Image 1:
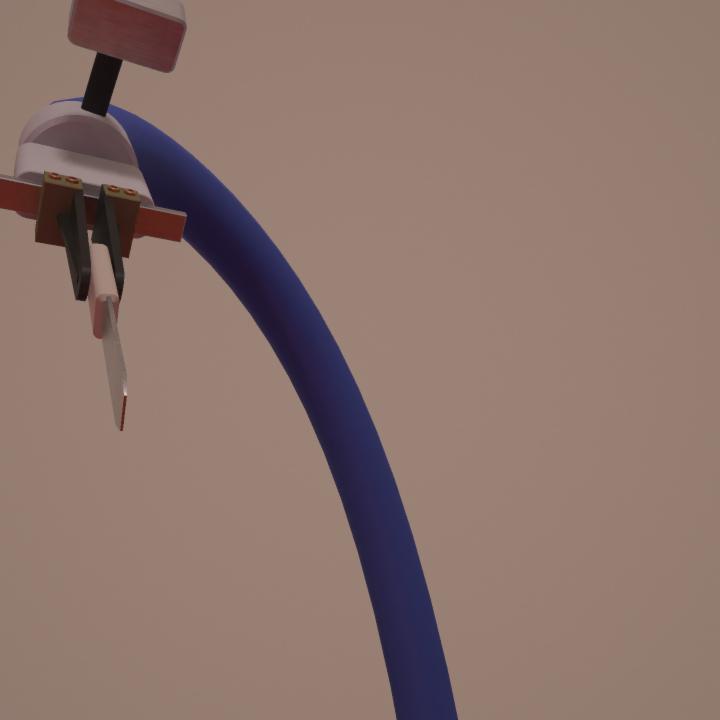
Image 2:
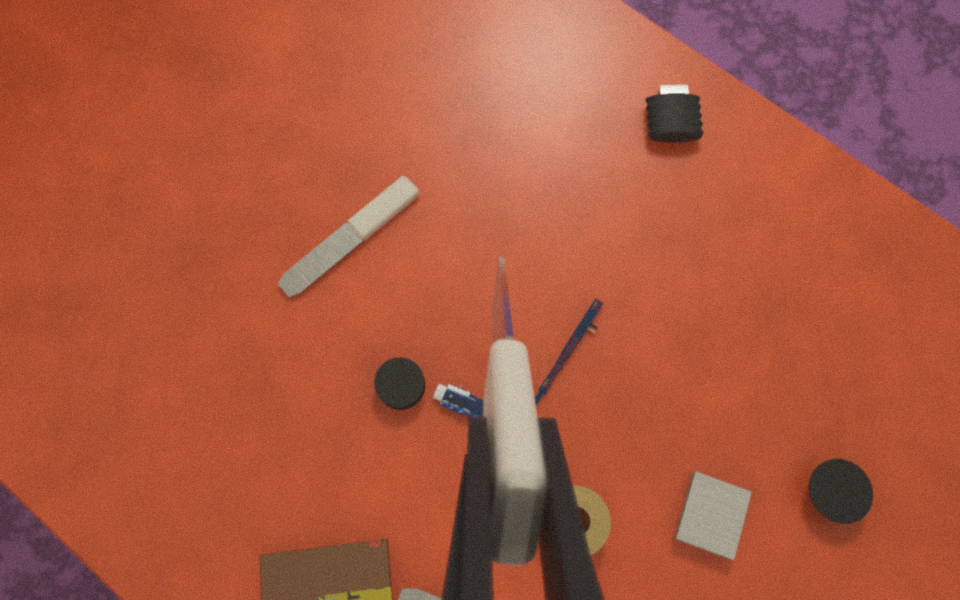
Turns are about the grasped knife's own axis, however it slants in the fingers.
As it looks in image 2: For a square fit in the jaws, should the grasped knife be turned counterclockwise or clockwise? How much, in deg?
Counterclockwise, 5°
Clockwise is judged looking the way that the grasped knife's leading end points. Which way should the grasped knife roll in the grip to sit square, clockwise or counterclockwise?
Counterclockwise
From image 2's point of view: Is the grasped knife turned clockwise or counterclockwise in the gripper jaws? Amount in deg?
Clockwise, 5°
